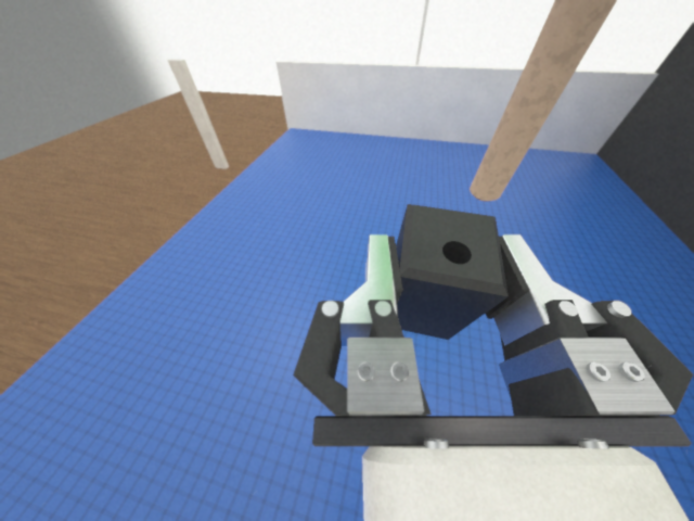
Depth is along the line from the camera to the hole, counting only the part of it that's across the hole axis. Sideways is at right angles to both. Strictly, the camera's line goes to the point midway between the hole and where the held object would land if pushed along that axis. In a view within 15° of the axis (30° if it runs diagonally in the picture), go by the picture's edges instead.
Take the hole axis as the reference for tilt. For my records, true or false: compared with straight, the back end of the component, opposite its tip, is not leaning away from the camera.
False
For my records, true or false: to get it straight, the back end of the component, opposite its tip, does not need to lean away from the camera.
True
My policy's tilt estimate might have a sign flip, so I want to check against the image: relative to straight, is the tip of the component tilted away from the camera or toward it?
The tip is tilted toward the camera.
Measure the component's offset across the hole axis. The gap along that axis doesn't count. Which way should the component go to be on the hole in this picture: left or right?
right
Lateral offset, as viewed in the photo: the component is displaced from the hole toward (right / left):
Left
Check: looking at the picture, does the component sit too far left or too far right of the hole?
Too far left
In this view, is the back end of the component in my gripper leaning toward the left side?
Yes
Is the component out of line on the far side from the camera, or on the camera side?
On the far side from the camera, 3.7 mm.
